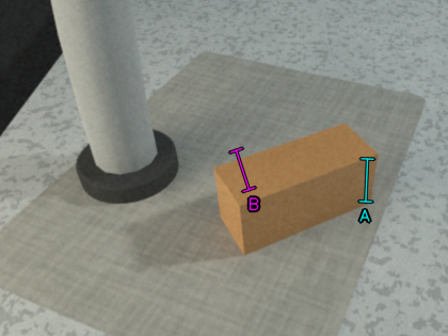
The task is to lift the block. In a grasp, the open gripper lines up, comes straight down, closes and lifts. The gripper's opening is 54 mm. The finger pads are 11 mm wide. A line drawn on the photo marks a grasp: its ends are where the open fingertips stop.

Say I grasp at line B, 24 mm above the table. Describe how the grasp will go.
A finger hits the block on the way in.
